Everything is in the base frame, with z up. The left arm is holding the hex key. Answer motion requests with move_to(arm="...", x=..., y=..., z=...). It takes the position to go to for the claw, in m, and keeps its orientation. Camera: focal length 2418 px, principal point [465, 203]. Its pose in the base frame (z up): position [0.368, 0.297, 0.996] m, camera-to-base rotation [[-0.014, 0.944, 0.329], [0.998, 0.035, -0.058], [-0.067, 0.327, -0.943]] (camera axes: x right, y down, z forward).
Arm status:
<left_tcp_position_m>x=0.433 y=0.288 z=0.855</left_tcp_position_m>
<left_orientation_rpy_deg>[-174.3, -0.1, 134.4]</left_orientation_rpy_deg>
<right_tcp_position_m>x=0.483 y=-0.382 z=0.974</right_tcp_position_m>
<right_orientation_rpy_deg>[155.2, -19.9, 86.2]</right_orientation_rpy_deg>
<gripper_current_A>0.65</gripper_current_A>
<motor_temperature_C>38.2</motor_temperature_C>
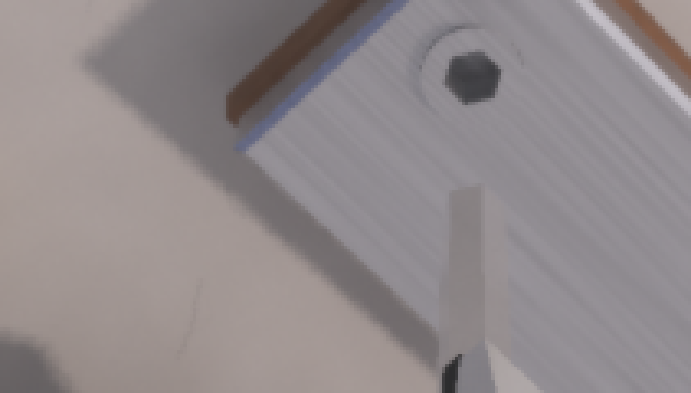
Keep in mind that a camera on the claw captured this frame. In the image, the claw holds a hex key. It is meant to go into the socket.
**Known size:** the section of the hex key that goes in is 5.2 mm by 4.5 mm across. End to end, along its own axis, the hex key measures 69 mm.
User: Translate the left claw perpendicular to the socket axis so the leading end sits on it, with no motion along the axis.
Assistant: move_to(arm="left", x=0.433, y=0.288, z=0.855)
